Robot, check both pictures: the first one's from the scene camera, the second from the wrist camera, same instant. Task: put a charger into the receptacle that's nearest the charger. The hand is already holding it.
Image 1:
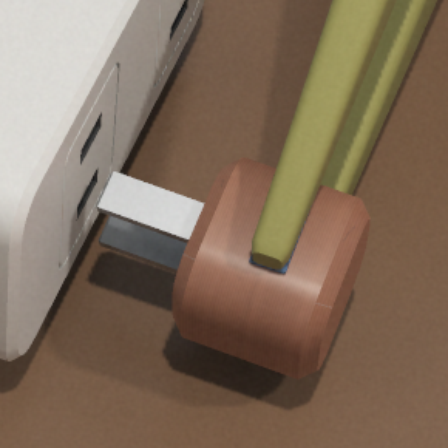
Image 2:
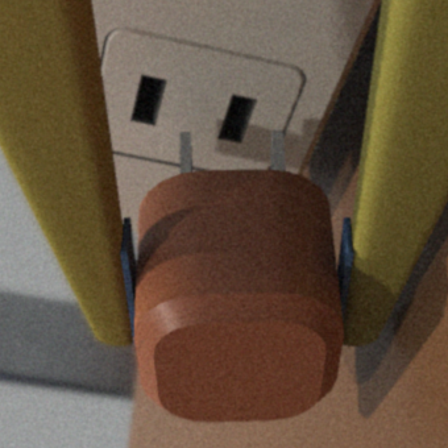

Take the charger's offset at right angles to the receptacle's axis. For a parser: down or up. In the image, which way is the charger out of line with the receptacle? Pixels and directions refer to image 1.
down
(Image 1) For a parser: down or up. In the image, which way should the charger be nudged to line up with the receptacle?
up
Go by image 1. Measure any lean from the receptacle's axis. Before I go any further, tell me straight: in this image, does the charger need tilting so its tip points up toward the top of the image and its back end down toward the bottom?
No
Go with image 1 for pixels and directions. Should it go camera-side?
Yes.
